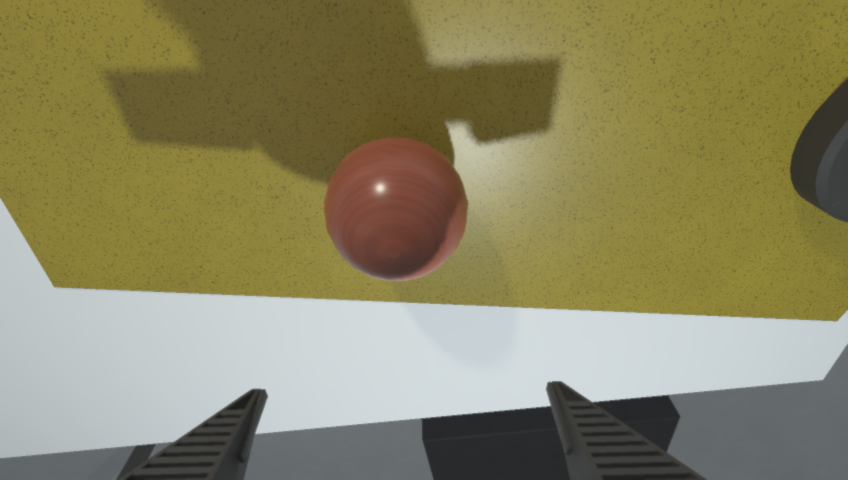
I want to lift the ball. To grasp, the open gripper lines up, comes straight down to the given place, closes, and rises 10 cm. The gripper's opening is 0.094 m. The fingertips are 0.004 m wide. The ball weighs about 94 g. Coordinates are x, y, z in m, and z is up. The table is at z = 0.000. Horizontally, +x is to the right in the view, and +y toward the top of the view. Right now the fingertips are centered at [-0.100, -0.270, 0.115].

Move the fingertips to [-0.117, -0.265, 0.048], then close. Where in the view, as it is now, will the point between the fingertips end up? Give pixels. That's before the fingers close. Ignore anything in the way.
[373, 256]

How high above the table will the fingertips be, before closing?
0.048 m

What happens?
It slips out as the fingers close.

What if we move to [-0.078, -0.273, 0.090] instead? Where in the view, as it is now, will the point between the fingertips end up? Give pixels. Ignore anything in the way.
[465, 333]

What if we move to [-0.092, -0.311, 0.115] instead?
[428, 450]

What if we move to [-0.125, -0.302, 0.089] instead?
[352, 380]
